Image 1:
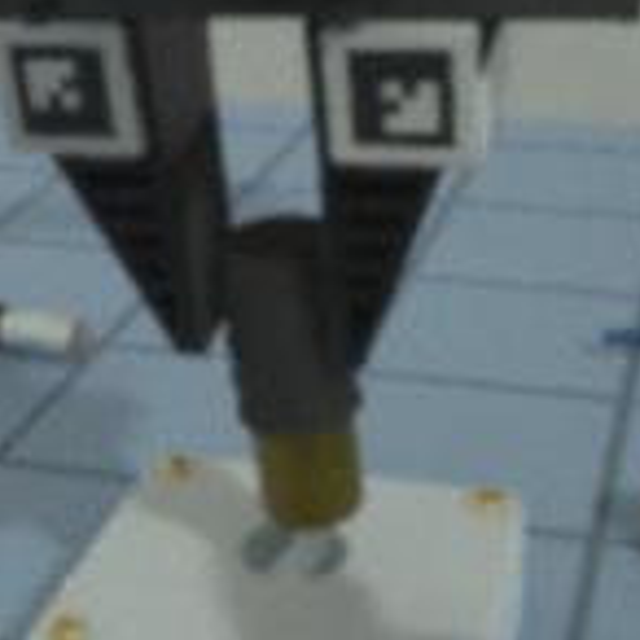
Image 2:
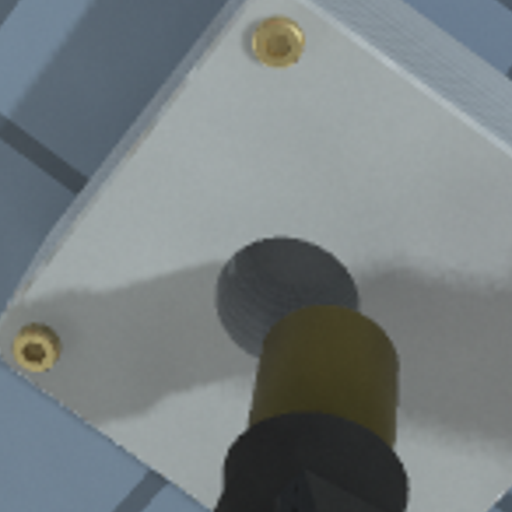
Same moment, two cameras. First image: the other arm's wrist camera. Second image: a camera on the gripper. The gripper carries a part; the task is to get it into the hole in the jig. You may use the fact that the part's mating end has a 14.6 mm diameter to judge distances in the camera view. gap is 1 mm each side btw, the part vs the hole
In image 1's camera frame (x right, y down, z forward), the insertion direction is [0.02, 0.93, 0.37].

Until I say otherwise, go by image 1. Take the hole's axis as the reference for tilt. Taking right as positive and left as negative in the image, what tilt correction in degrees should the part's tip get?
-7°
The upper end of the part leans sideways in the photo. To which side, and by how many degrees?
Left, 7°
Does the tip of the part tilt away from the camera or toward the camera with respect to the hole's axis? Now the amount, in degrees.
4° away
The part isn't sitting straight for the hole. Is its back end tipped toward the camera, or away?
Toward
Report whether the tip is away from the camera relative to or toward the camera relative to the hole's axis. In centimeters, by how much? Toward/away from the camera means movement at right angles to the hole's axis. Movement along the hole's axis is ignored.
0.52 cm toward
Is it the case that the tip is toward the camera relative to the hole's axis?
yes
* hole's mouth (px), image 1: (293, 549)
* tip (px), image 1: (314, 503)
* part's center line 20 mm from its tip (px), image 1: (296, 379)
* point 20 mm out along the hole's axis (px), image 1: (292, 426)
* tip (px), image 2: (330, 357)
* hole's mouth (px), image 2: (286, 302)
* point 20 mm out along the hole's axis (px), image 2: (260, 421)
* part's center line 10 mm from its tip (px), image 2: (321, 432)
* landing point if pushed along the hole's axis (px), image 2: (339, 299)
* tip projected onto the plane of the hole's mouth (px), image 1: (314, 568)
